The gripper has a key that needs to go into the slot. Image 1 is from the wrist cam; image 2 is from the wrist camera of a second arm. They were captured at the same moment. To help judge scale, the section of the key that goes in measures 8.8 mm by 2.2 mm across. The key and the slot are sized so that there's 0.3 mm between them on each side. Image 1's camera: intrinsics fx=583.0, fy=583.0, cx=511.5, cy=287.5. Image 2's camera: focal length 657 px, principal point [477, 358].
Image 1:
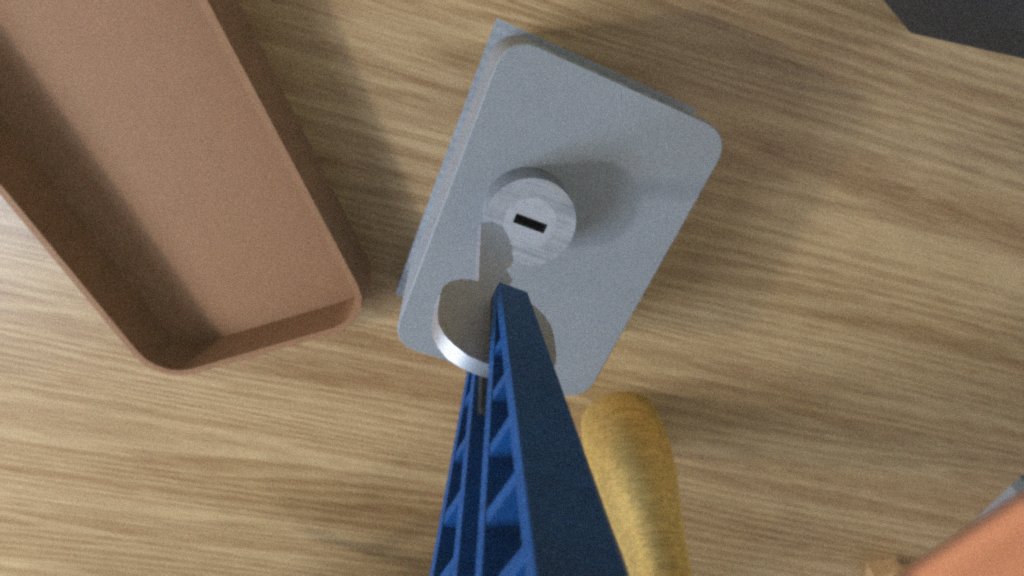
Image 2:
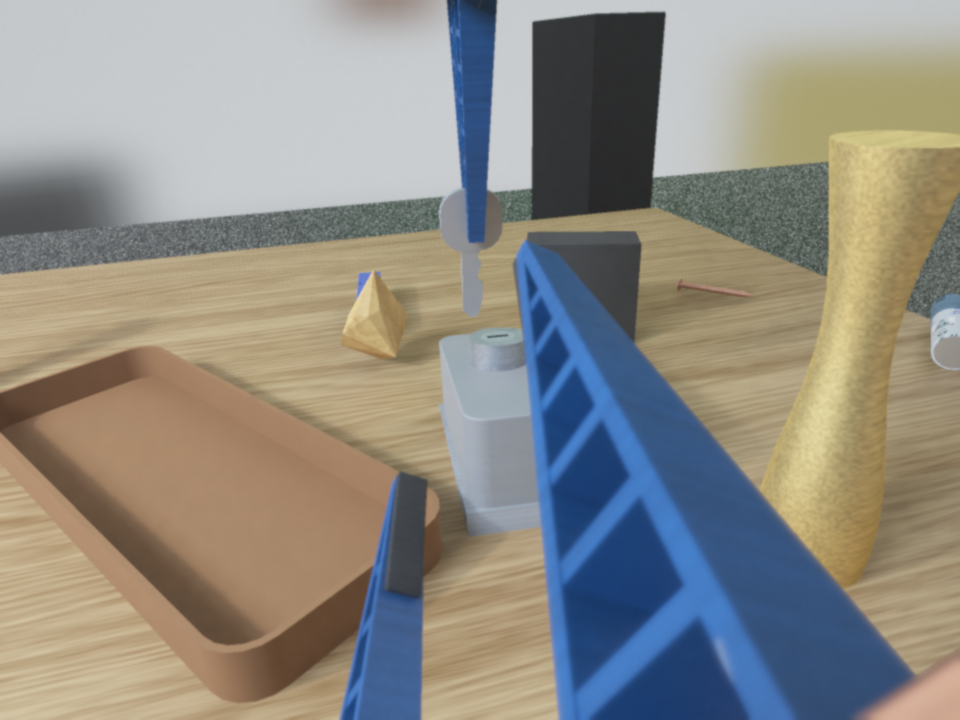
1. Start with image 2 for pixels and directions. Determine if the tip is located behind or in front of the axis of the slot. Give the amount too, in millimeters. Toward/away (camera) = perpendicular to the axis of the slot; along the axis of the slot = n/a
In front, 2.6 mm
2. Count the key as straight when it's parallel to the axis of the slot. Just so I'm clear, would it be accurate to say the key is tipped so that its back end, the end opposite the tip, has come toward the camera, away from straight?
Yes
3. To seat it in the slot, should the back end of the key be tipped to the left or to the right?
left
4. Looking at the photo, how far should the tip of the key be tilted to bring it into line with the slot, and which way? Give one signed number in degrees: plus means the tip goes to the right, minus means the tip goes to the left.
2°
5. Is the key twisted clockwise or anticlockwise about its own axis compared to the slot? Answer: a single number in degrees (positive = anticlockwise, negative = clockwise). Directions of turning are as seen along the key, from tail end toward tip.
-2
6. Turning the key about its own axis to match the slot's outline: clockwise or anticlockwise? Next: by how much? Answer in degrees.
Anticlockwise, 2°
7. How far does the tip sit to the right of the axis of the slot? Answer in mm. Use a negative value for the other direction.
-10.3
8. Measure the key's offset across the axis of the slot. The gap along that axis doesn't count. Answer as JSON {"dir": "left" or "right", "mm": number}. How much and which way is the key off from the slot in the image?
{"dir": "left", "mm": 10.3}
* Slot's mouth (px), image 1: [530, 223]
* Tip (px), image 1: [495, 227]
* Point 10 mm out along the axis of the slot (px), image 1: [534, 236]
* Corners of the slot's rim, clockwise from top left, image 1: [516, 213], [547, 224], [543, 233], [512, 222]
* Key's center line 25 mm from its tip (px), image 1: [495, 281]
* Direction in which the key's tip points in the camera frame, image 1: [-0.02, -0.57, 0.82]
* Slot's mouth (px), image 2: [497, 336]
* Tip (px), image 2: [473, 315]
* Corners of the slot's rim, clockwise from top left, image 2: [486, 336], [507, 334], [509, 336], [487, 338]
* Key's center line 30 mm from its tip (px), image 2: [471, 249]
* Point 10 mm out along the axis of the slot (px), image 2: [497, 314]
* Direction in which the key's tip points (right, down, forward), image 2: [0.02, 0.87, 0.48]
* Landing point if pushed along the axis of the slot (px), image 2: [474, 339]
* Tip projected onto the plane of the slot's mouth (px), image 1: [493, 213]
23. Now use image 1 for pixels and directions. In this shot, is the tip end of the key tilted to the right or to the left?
It's tilted to the right.
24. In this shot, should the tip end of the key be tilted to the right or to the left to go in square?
It should be tilted to the left.
